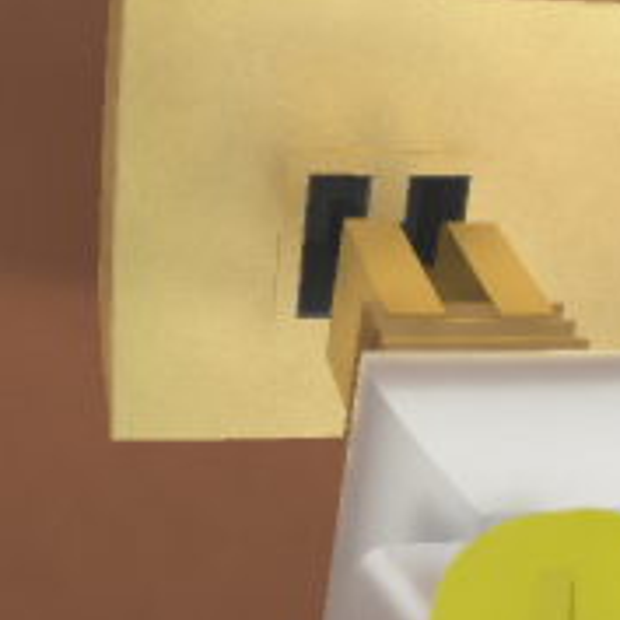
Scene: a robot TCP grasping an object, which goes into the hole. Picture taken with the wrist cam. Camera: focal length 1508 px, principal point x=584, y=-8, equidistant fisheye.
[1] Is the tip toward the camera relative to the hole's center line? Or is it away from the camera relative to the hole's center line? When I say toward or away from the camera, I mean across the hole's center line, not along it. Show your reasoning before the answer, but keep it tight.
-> Tip at x=407, y=286, hole at x=382, y=248
Gap along the axis ≈ 6.7 mm
Pushed straight in, it lands at x=397, y=262
Its miss has a component of 18.8 px away from the camera
Scale that way ≈ 6.26 px/mm
Offset = 18.8 / 6.26 = 3.0 mm
Answer: away
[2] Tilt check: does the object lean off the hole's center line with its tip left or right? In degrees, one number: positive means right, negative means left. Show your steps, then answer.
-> Tip at x=407, y=286
30 mm back along its center line: x=471, y=409
If it were straight, that would be at x=463, y=412
The difference has a component of 8.5 px right
At about 8.55 px/mm, that's 8.5 / 8.55 = 1.0 mm
Its back end leans asin(1.0 / 30) = 2° that way, so its tip points left
Answer: -2
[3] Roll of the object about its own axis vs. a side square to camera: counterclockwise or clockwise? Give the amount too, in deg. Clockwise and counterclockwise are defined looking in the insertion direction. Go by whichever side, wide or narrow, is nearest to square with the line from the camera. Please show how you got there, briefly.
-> Across its tip, its midline runs from x=336, y=285 to x=477, y=287
Square to the camera, that would run from x=342, y=319 to x=473, y=253
So it's rolled about 32° clockwise
Answer: 32° clockwise
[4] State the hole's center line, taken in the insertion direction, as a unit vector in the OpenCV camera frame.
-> [-0.31, -0.32, 0.89]
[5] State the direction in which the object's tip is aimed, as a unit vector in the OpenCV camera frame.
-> [-0.34, -0.32, 0.88]
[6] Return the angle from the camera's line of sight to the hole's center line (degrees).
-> 31
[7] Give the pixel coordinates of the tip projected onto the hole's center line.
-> x=392, y=272
